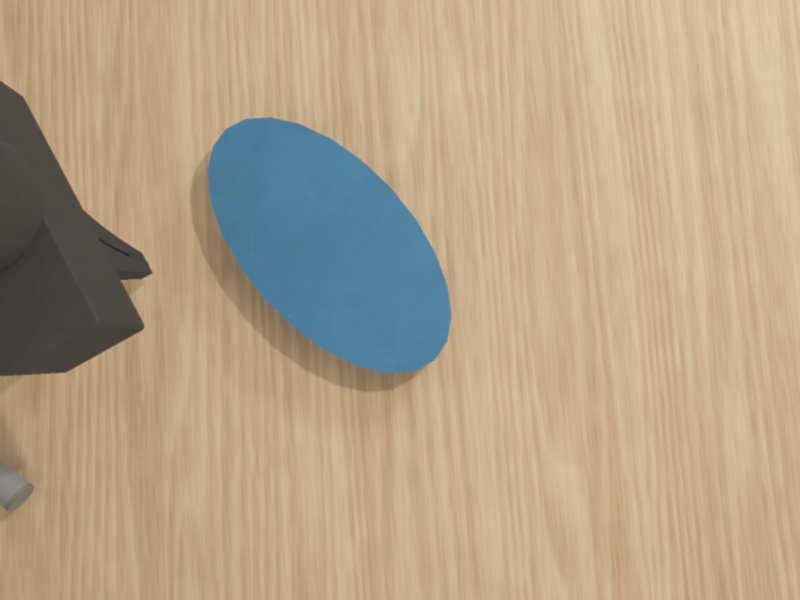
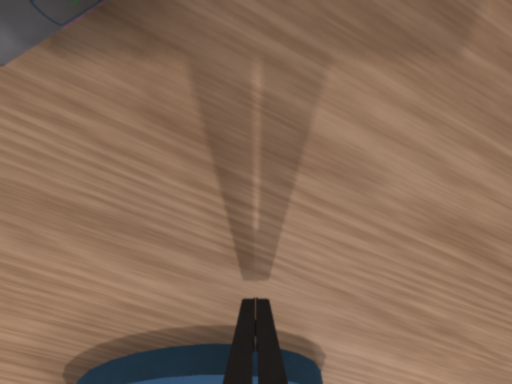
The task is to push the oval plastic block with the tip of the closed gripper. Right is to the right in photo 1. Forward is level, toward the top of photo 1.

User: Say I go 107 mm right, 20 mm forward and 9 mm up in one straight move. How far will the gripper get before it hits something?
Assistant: About 48 mm
